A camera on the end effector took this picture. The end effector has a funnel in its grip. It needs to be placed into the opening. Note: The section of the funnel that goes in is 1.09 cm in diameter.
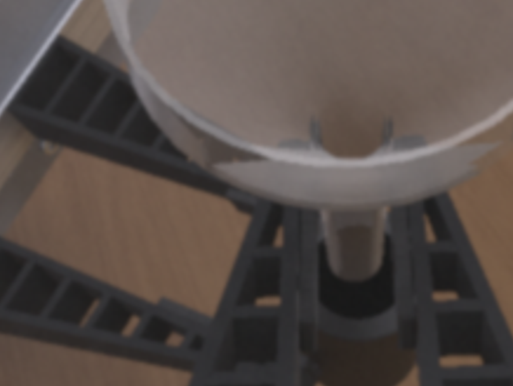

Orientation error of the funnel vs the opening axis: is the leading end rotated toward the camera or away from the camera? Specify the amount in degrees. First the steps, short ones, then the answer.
Leading end at x=355, y=256
50 mm back along its center line: x=350, y=111
If it were straight, that would be at x=351, y=111
The difference has a component of 0.0 px away from the camera
At about 7.1 px/mm, that's 0.0 / 7.1 = 0.0 mm
Its back end leans asin(0.0 / 50) = 0° that way
=> 0 degrees
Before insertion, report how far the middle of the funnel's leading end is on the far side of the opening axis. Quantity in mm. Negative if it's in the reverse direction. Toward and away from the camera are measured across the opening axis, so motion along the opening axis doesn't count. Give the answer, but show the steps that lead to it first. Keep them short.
Leading end at x=355, y=256, opening at x=358, y=271
Gap along the axis ≈ 0.2 mm
Pushed straight in, it lands at x=355, y=257
Its miss has a component of 14.5 px away from the camera
Scale that way ≈ 5.7 px/mm
Offset = 14.5 / 5.7 = 2.5 mm
=> 2.5
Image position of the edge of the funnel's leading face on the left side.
x=328, y=257
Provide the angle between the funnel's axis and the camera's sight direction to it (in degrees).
21 degrees
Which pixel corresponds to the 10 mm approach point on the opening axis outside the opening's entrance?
x=358, y=249
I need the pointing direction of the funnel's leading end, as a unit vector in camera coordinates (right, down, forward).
[0.04, 0.36, 0.93]
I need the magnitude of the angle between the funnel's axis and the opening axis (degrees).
0 degrees
